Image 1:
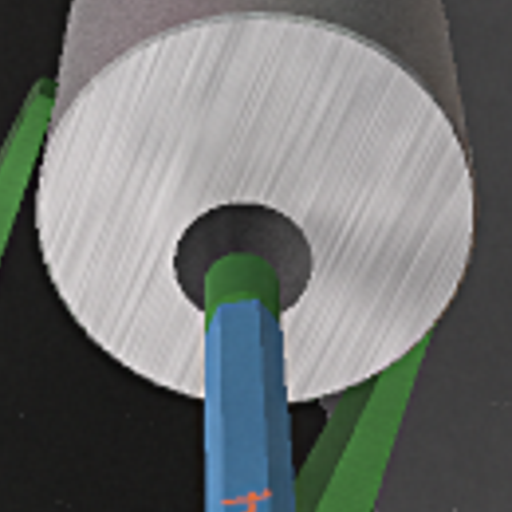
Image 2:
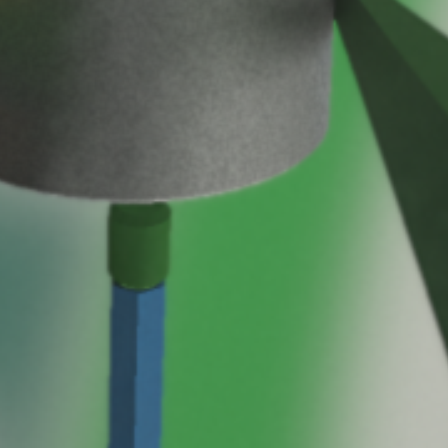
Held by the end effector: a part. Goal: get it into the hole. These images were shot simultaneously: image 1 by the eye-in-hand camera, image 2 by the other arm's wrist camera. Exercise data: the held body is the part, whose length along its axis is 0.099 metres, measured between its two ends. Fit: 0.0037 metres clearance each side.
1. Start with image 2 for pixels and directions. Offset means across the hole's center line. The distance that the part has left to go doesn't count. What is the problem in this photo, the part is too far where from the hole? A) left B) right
B
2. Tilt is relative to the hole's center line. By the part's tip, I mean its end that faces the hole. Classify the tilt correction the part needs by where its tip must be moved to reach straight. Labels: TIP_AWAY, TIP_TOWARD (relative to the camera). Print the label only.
TIP_AWAY
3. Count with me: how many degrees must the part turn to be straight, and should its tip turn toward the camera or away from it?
2 degrees, away from the camera.
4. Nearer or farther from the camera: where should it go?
nearer
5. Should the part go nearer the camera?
Yes
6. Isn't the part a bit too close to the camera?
No
